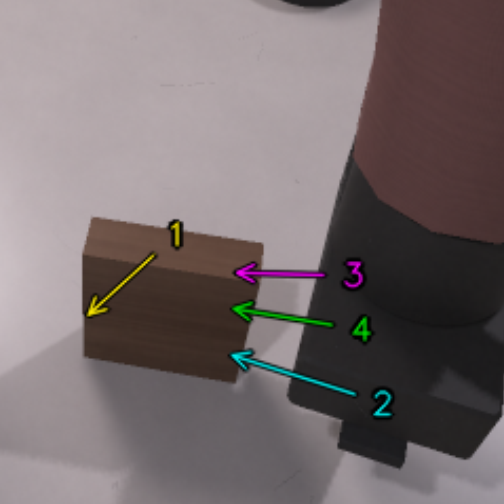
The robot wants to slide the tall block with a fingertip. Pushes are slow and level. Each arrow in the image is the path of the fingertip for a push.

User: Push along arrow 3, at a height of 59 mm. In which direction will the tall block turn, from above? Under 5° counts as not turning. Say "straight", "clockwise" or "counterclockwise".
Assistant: straight
